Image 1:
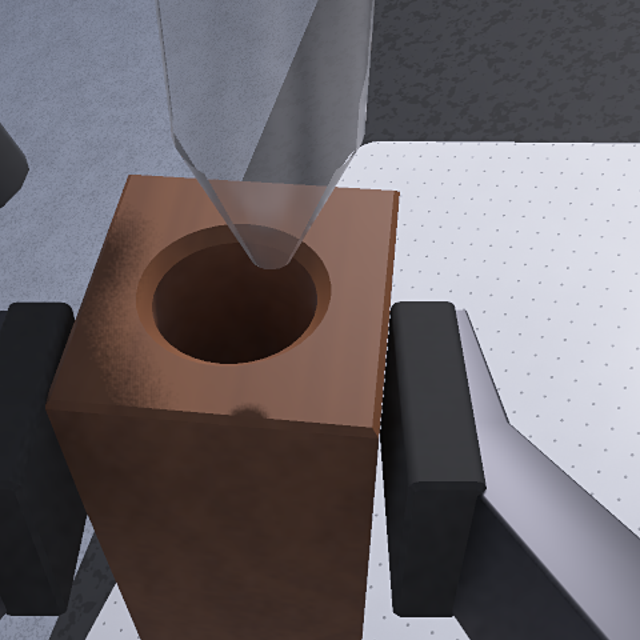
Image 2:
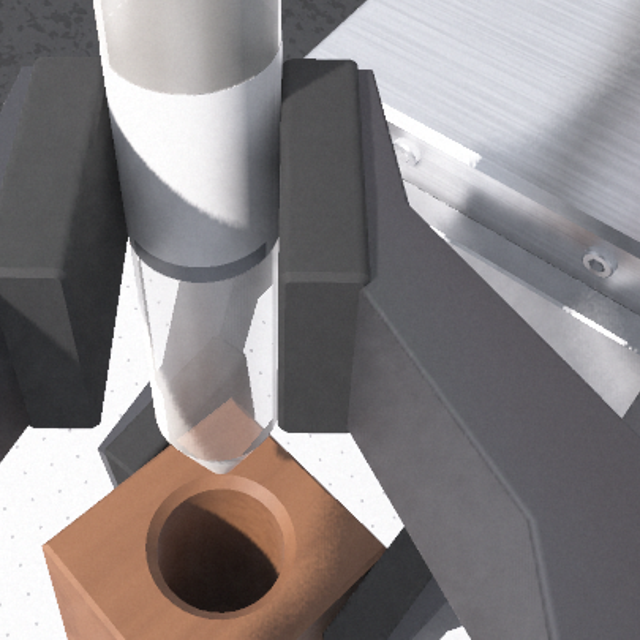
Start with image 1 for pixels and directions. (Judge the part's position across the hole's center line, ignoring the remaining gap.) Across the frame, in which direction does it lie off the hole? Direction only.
right
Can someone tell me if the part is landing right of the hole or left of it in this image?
It's landing right of it.
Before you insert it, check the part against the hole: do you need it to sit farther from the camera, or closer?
Farther
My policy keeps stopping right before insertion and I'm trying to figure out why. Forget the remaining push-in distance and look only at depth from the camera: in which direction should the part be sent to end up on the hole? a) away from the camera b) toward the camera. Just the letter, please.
a
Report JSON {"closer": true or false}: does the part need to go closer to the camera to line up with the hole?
{"closer": false}
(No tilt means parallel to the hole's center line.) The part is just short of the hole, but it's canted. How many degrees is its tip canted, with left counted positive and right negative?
+2°
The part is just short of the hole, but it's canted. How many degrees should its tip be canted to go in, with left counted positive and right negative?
-2°
